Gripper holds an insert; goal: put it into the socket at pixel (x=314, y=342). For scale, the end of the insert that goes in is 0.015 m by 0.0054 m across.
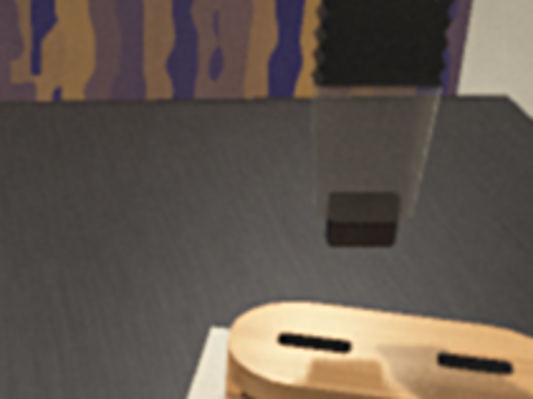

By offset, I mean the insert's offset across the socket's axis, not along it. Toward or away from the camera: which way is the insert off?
Away from the camera
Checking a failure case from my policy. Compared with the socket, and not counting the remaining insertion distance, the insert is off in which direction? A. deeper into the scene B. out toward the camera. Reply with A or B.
A
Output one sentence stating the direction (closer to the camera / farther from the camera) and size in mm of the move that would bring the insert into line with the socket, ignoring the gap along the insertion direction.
Move it 17.0 mm closer to the camera.
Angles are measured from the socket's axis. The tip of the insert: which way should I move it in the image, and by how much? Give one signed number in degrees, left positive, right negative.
2°
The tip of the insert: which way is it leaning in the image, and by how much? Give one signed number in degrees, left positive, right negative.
-2°
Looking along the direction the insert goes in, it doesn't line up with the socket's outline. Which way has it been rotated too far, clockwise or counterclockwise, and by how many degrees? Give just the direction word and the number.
counterclockwise 14
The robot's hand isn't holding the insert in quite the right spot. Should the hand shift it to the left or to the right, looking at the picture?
It should shift it to the left.
